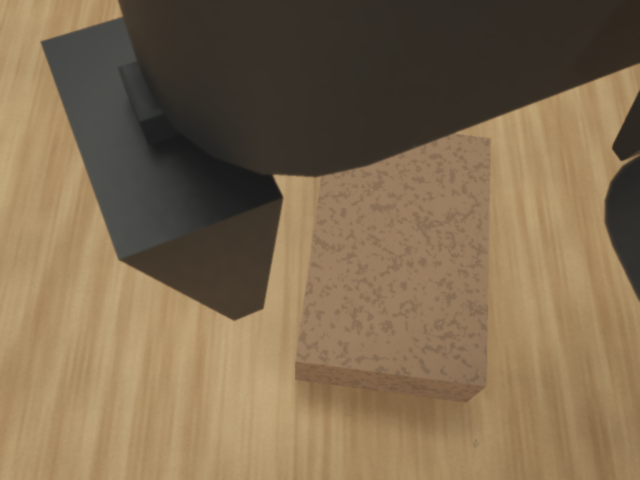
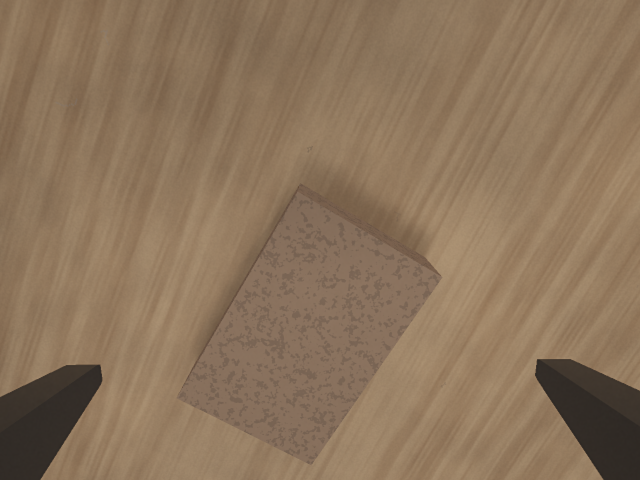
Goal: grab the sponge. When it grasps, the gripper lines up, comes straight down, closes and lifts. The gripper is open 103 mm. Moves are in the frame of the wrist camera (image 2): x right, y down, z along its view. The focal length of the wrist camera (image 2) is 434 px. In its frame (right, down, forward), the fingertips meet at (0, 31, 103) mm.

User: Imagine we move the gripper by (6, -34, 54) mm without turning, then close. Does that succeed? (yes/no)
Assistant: no
